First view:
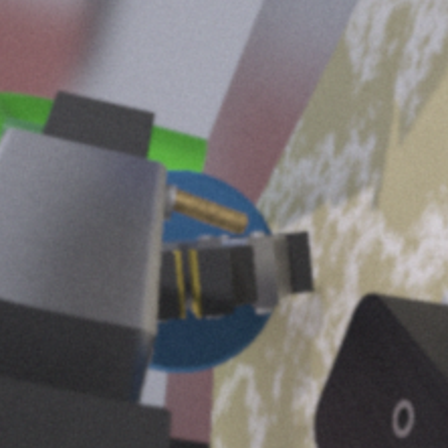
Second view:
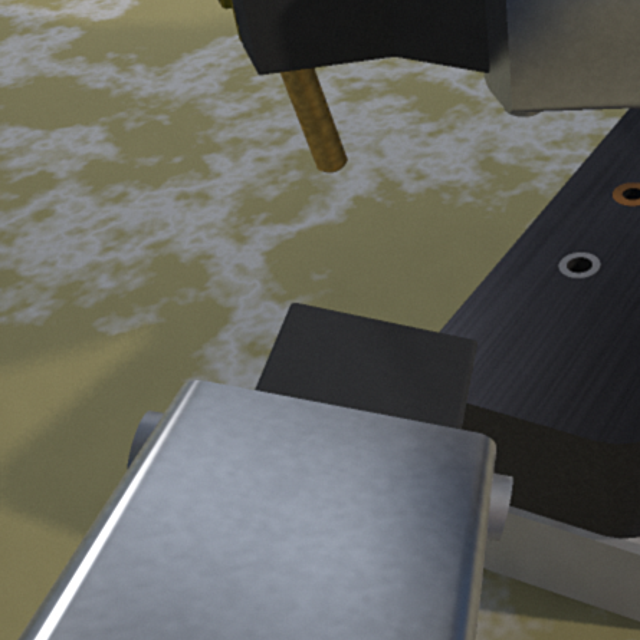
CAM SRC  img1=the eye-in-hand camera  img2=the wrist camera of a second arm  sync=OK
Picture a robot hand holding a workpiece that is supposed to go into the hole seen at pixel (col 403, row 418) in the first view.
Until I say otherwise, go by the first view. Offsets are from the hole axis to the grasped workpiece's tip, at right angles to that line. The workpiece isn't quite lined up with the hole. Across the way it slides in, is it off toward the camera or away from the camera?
away
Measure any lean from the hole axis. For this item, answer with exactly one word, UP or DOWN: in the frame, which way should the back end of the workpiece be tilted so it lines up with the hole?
DOWN
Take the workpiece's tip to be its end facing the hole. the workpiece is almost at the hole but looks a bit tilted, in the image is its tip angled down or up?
its tip is angled down.
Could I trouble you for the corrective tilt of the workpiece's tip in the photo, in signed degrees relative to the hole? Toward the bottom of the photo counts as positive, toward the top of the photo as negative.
-6.4°
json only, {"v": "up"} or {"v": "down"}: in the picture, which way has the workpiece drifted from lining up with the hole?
{"v": "up"}
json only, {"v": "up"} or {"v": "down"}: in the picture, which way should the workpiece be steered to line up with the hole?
{"v": "down"}
